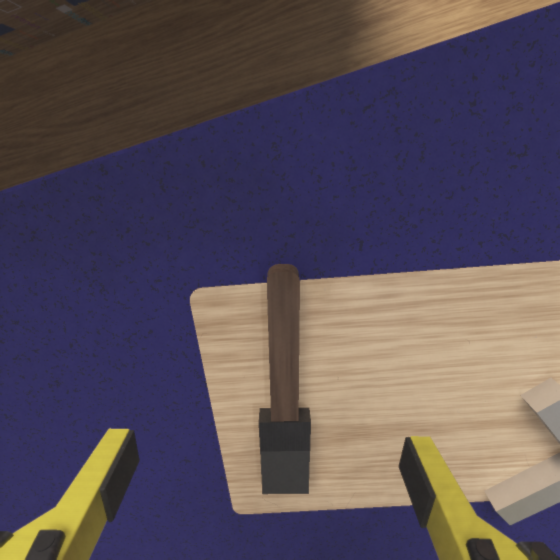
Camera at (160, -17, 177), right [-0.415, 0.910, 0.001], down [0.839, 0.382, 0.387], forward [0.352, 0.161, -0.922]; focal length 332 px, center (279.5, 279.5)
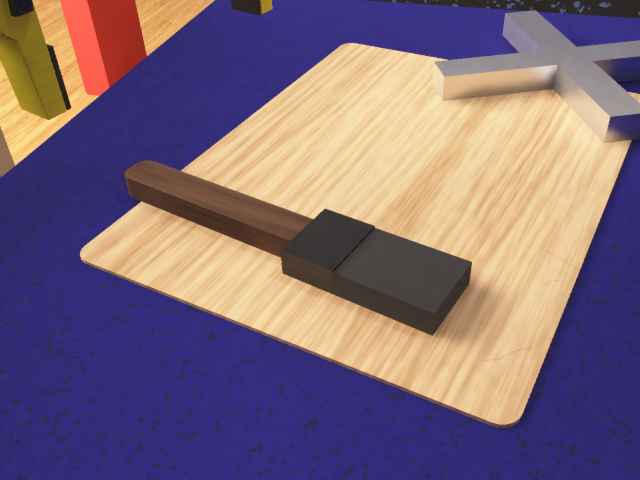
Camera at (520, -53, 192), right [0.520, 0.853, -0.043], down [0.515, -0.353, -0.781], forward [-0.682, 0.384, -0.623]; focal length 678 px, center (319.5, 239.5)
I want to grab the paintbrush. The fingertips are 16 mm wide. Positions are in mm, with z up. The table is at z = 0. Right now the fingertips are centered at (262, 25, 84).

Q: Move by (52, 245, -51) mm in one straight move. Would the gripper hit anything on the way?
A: No.

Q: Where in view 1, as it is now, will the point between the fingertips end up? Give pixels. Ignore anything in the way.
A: (559, 539)

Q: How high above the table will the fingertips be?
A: 32 mm

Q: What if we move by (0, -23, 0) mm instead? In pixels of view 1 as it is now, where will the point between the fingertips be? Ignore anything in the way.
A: (214, 430)

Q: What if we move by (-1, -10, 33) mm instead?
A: (236, 532)
